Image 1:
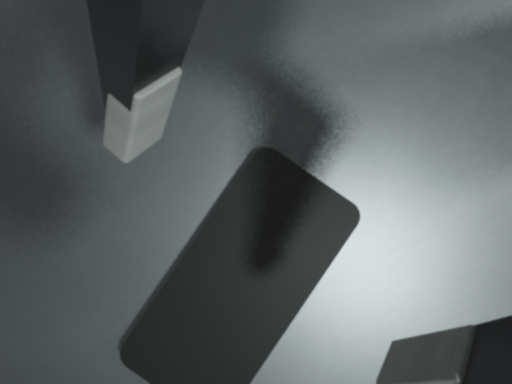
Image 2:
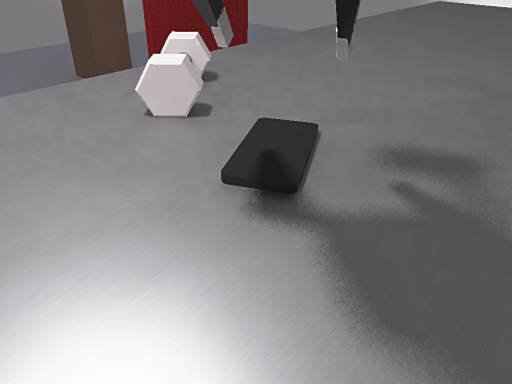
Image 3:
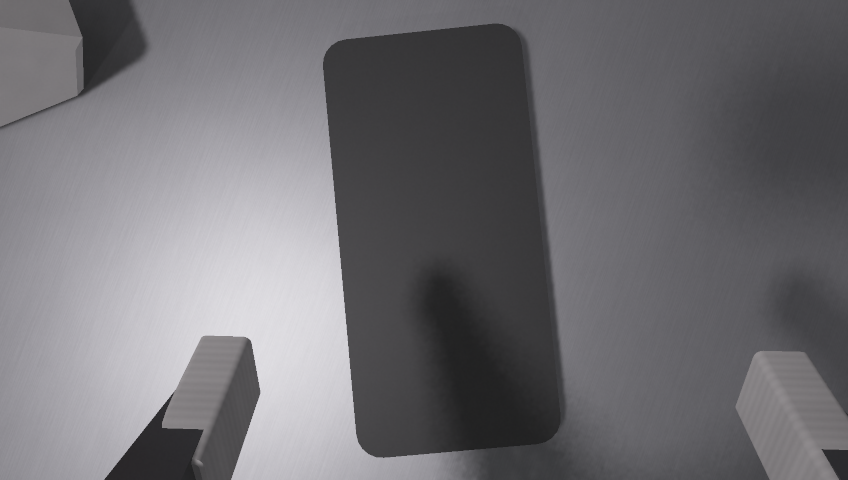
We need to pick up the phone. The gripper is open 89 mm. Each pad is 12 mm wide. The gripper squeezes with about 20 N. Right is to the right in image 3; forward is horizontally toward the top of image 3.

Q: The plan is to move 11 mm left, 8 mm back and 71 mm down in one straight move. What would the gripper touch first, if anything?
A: Nothing
